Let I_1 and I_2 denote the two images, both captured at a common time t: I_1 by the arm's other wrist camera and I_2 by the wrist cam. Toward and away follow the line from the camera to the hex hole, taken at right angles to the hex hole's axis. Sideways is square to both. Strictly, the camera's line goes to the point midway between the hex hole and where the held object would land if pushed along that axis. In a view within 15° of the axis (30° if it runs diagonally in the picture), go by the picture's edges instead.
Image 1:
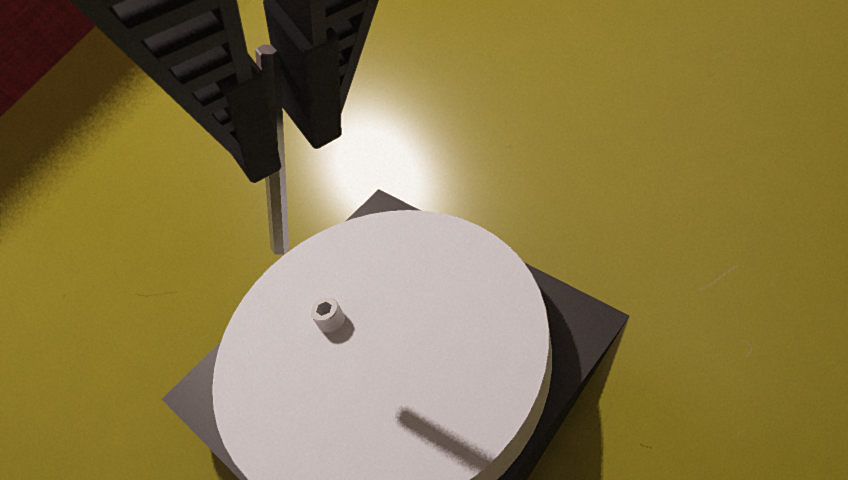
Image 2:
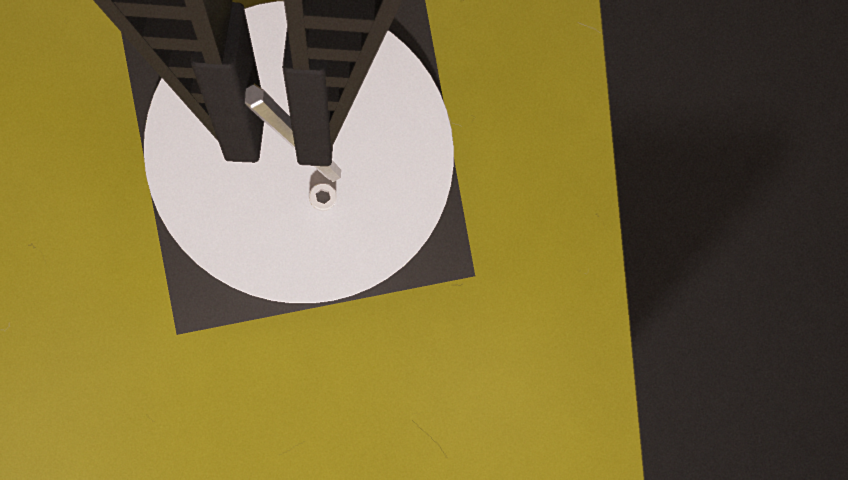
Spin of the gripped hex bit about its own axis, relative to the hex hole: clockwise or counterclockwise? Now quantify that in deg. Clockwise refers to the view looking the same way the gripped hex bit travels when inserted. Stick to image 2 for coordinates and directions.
14 deg clockwise
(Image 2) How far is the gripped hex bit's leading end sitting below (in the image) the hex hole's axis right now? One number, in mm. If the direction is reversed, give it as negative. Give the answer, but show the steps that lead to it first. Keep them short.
Tip at (334, 173), hex hole at (323, 196)
Gap along the axis ≈ 35.7 mm
Pushed straight in, it lands at (329, 187)
Its miss has a component of 8.9 px up in the image
Scale that way ≈ 2.89 px/mm
Offset = 8.9 / 2.89 = 3.1 mm
Answer: -3.1
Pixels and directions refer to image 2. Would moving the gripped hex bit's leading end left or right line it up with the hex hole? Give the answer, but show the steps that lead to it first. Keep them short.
Tip at (334, 173), hex hole at (323, 196)
Gap along the axis ≈ 35.7 mm
Pushed straight in, it lands at (329, 187)
Its miss has a component of 6.5 px right
Scale that way ≈ 2.93 px/mm
Offset = 6.5 / 2.93 = 2.2 mm
Answer: left
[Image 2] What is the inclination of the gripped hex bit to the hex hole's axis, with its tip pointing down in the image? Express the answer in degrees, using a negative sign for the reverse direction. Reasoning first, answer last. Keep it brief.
Tip at (334, 173)
50 mm back along its center line: (270, 112)
If it were straight, that would be at (344, 143)
The difference has a component of 30.6 px up in the image
At about 4.65 px/mm, that's 30.6 / 4.65 = 6.6 mm
Its back end leans asin(6.6 / 50) = 8° that way, so its tip points down in the image
Answer: 8
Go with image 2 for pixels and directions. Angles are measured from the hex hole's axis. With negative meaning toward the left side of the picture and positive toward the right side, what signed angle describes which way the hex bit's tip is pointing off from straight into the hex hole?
+18°
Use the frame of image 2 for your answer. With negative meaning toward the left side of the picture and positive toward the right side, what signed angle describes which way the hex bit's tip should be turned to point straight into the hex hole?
-18°
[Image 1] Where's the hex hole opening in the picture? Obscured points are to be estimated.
(323, 308)
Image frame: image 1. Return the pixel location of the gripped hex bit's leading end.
(279, 249)
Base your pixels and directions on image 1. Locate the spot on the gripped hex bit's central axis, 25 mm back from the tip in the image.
(275, 178)
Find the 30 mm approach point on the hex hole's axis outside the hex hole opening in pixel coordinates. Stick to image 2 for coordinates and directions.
(325, 186)
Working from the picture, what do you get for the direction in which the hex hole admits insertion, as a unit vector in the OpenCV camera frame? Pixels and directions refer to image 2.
[-0.18, 0.03, 0.98]
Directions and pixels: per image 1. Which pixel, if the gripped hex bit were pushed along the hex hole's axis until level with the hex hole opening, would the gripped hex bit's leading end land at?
(323, 318)
